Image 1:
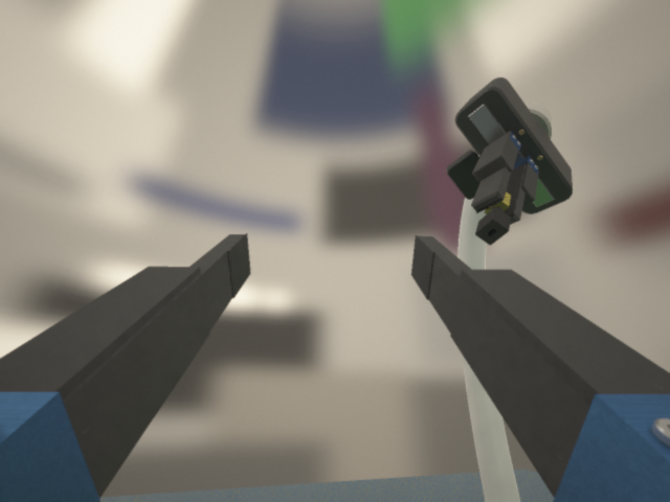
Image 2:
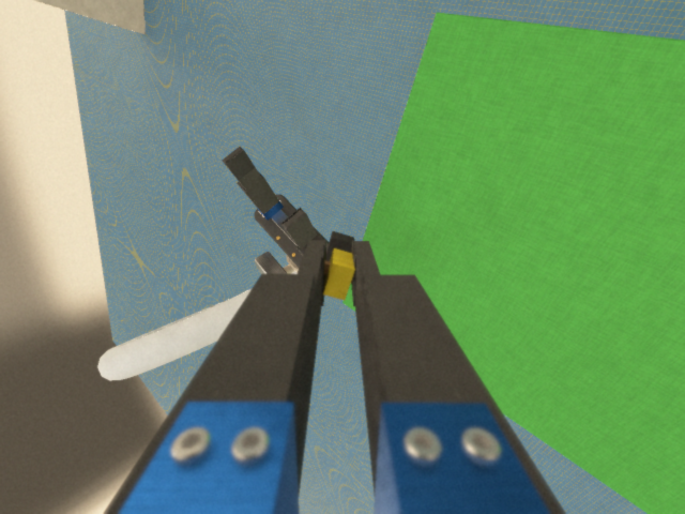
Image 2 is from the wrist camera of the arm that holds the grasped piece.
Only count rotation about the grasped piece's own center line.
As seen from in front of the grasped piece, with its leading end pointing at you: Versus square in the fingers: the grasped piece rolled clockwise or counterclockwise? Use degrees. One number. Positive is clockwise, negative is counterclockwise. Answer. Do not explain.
-16
